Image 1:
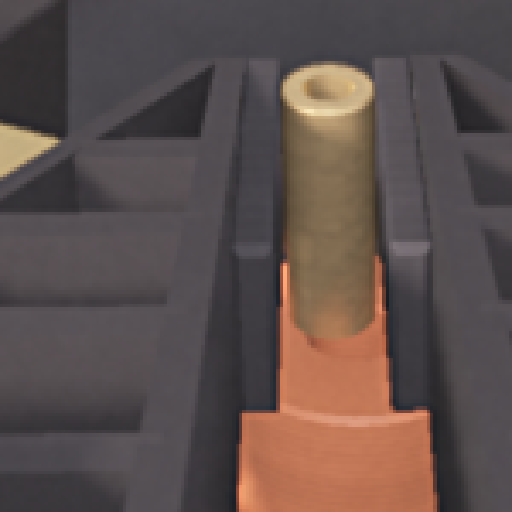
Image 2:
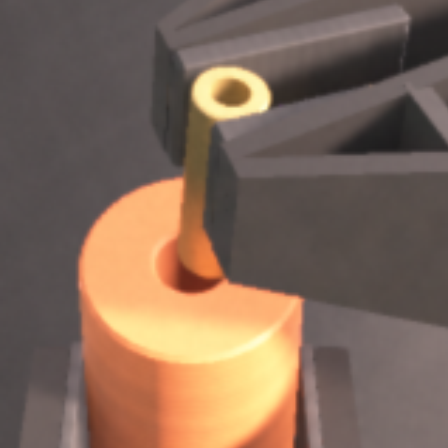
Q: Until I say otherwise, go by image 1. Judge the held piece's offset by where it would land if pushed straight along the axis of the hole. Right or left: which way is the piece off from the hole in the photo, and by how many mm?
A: Left, 1.6 mm
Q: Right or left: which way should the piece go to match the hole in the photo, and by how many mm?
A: Right, 1.6 mm
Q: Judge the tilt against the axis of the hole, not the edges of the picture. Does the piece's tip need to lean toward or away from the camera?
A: It needs to lean toward the camera.
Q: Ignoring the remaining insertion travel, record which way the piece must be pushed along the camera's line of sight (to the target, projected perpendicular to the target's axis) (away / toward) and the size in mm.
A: Away, 1.5 mm
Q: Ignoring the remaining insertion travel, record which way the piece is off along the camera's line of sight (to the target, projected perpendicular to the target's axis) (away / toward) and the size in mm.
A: Toward, 1.5 mm
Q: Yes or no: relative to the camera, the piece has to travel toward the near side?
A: No
